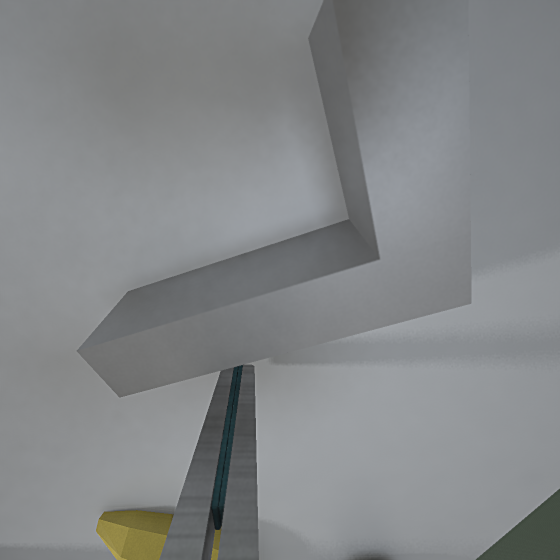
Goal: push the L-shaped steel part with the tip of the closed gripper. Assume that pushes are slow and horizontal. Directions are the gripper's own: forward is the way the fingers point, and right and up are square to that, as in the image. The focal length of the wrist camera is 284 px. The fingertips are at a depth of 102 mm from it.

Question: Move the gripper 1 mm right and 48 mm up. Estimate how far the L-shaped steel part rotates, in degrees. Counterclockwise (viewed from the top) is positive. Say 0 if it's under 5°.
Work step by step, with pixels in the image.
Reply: The push goes from [239, 373] to [237, 251].
In the image, it goes mostly up.
The center of mass is at [298, 252]. Projected to the push's height, it's at [297, 244].
The push's line passes left of the center of mass.
Pushing up, left of the center of mass, turns it clockwise.
Answer: -28

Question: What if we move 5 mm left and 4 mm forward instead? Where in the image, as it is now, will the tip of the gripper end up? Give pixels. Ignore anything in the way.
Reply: [227, 364]

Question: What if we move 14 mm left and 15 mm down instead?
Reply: [202, 400]
